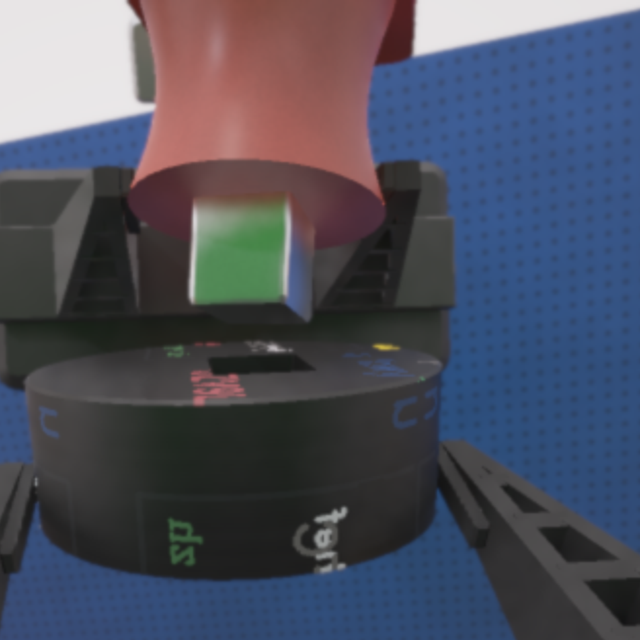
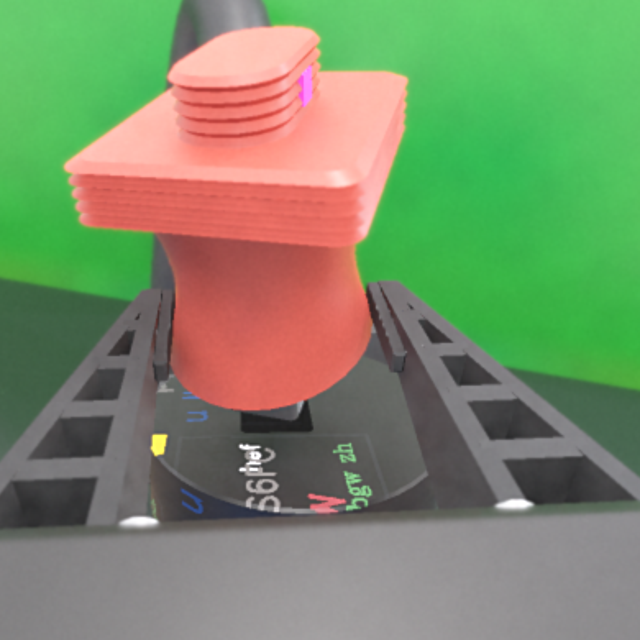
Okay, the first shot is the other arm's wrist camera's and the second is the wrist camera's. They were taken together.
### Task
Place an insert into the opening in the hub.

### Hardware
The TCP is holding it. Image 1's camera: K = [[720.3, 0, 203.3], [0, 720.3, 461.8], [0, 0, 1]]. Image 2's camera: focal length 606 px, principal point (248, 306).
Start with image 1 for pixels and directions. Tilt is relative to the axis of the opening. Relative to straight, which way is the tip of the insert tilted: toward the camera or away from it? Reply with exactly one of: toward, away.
toward

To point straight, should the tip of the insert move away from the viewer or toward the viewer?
away

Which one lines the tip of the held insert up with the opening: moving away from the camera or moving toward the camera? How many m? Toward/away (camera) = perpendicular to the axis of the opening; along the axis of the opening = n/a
Toward, 0.003 m

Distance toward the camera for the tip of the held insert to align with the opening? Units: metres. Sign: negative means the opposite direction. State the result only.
0.003

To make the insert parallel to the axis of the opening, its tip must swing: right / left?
Right

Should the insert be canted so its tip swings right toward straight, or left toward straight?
Right

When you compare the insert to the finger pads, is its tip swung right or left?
Left

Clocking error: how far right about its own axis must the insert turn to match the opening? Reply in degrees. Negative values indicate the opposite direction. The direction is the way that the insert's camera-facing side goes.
20

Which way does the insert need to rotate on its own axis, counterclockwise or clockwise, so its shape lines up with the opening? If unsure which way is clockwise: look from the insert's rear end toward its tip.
Counterclockwise

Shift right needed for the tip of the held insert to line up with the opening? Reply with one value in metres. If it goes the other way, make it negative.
0.000

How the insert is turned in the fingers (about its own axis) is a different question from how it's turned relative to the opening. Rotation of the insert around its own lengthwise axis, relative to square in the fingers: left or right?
Left
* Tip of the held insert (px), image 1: (253, 314)
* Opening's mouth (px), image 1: (257, 363)
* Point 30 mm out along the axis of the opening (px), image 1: (252, 168)
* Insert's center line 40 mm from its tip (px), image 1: (263, 67)
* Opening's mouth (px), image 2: (274, 404)
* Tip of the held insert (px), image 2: (275, 381)
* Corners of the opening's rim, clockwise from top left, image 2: (239, 380), (303, 379), (314, 432), (240, 433)
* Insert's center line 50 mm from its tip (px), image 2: (258, 169)
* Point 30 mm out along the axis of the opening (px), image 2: (275, 283)
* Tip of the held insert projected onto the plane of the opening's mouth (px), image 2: (275, 411)
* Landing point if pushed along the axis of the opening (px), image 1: (254, 361)

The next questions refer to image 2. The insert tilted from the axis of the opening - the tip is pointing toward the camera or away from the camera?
Away

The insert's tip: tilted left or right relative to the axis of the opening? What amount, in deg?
Right, 4 deg
